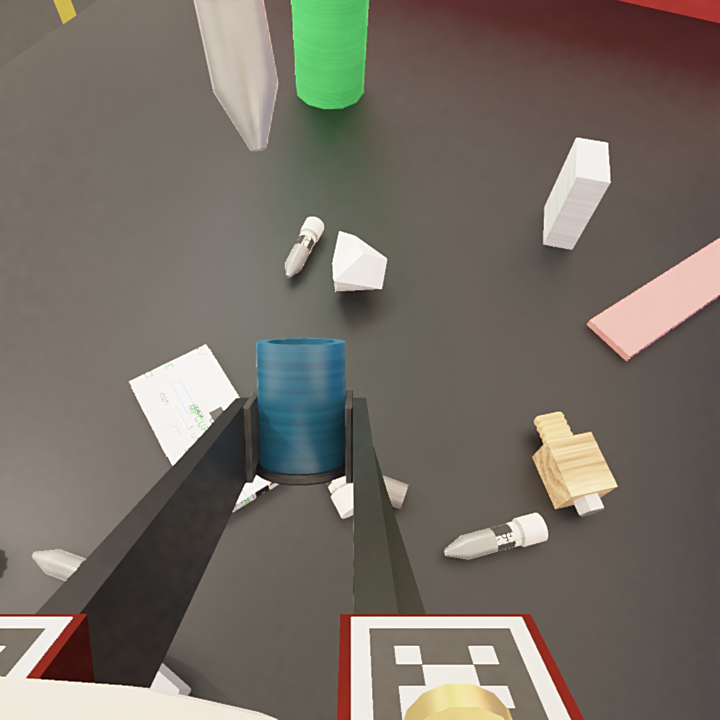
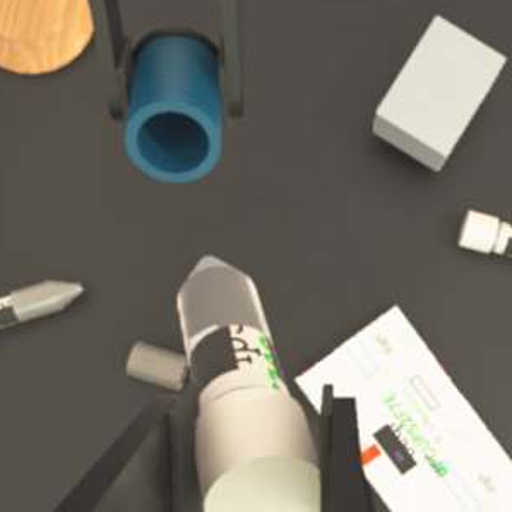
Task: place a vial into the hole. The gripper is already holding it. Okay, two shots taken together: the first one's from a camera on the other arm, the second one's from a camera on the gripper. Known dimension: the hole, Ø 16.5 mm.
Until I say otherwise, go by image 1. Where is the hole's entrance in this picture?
[301, 341]
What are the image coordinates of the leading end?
[258, 150]
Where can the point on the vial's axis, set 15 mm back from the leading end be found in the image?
[244, 77]
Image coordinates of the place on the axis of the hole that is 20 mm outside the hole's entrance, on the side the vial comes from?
[300, 257]
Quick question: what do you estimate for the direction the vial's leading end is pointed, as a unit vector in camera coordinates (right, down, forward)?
[0.16, 0.94, 0.29]
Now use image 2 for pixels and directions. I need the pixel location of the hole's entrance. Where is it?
[173, 143]
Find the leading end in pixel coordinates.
[208, 264]
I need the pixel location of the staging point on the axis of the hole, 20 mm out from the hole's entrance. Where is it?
[168, 196]
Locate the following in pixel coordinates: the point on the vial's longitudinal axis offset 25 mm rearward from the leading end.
[226, 337]
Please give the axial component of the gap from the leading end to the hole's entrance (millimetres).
44
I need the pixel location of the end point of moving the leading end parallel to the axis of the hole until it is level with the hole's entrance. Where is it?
[212, 137]
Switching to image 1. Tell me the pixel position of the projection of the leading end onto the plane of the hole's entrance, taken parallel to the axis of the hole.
[262, 342]
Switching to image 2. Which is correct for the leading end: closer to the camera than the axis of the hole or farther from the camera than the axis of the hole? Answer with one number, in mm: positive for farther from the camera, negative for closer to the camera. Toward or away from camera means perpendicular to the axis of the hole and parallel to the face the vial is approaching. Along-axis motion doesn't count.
-3
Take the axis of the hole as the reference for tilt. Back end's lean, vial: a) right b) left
a
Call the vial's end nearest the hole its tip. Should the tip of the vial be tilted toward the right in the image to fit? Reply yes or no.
yes
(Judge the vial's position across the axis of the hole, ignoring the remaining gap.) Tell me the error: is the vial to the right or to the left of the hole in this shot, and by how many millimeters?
To the right, 9 millimeters
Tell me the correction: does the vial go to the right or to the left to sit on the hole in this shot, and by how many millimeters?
To the left, 9 millimeters
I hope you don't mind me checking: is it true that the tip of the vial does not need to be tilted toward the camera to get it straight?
No
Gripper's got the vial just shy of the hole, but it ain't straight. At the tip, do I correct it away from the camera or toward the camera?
Toward
